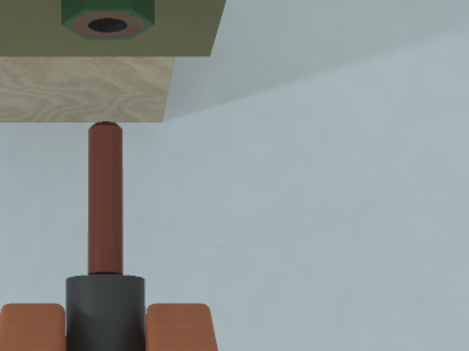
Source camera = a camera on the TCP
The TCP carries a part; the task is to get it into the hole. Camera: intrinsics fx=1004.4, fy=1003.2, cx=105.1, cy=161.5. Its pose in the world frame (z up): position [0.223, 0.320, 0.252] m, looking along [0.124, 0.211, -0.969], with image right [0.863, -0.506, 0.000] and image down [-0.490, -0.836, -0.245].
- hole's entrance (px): (107, 25)
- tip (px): (105, 124)
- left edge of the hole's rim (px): (88, 25)
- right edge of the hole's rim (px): (127, 25)
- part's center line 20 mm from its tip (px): (105, 297)
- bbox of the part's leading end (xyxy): [93, 121, 117, 128]
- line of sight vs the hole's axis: 68.0 degrees
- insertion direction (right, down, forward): [0.00, -0.97, 0.25]
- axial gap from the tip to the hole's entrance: 11.6 mm
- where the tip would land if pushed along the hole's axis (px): (105, 30)
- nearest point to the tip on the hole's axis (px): (107, 120)
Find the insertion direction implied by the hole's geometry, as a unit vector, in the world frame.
[0.51, 0.86, 0.00]
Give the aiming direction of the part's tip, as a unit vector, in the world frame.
[0.51, 0.86, 0.00]
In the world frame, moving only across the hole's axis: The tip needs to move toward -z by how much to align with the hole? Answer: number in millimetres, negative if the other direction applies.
-1.8
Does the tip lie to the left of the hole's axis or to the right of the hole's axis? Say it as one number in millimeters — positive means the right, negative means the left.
-0.3
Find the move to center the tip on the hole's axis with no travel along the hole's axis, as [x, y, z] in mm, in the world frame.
[0.2, -0.1, 1.8]
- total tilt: 0.0 degrees
